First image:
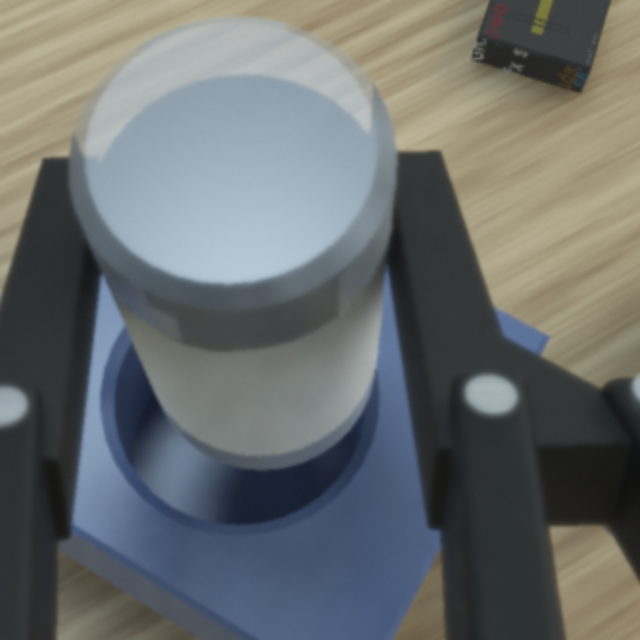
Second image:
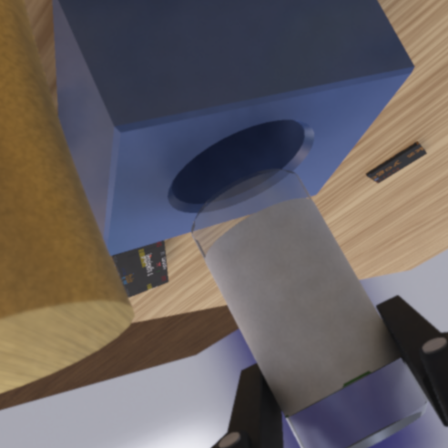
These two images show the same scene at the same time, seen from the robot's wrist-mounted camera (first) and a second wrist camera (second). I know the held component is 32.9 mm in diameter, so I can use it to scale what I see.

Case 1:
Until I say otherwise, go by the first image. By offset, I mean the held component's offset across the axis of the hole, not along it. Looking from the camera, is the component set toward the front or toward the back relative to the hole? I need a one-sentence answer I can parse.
It is set toward the back.

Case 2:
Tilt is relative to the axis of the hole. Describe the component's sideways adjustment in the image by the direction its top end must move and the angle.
Right, 3°

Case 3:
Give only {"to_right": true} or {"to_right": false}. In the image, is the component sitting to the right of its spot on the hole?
{"to_right": true}

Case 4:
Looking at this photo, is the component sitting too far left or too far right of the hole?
It's sitting too far right.

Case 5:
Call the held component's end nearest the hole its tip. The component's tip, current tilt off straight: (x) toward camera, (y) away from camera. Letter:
y

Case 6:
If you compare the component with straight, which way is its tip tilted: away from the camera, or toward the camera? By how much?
Away from the camera, 2 degrees

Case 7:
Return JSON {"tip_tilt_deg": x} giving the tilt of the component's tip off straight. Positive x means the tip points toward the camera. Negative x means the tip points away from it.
{"tip_tilt_deg": -2}
